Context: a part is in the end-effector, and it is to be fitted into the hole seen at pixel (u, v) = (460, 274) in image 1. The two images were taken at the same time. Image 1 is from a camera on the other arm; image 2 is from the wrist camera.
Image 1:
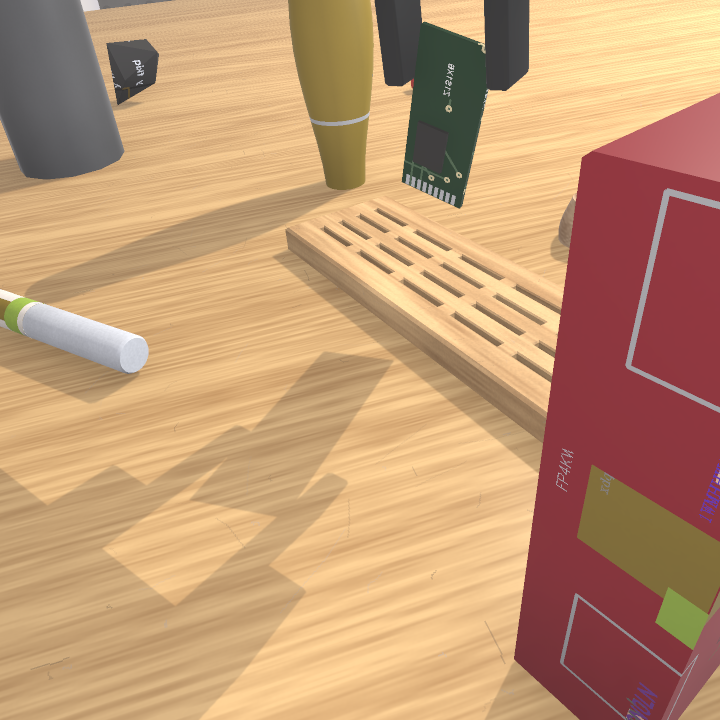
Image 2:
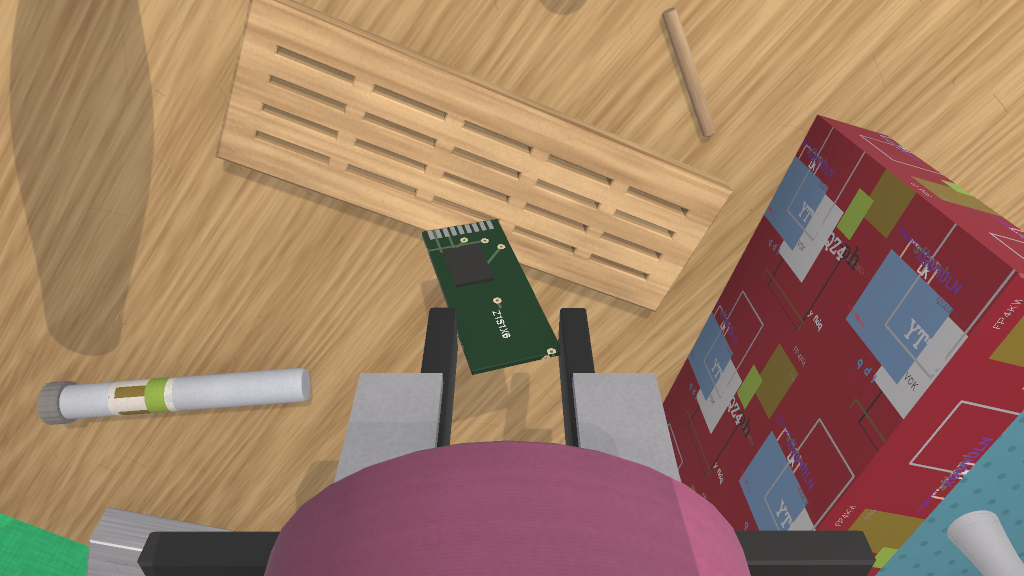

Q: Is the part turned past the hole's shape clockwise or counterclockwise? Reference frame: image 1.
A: counterclockwise

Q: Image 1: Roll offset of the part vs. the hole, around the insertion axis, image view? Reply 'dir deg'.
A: ccw 23

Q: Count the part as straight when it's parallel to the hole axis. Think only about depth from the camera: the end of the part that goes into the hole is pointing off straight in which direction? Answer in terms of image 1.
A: Away from the camera

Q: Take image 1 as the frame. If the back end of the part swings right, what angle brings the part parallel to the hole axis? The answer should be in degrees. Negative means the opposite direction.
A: -9

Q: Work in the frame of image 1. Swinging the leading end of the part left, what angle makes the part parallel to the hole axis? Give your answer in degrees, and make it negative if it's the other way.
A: -9
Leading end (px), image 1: (431, 194)
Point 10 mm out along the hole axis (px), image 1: (461, 247)
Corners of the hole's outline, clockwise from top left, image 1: (438, 264), (443, 262), (484, 286), (479, 288)
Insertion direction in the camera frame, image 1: [0.07, 0.80, 0.60]
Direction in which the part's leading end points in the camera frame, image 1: [-0.04, 0.58, 0.82]
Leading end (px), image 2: (459, 227)
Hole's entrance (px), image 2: (486, 163)
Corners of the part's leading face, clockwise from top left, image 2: (421, 231), (497, 218), (497, 223), (421, 235)
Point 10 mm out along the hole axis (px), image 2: (487, 177)
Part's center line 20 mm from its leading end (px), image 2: (480, 275)
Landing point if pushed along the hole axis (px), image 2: (461, 182)
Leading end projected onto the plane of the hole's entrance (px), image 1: (432, 277)
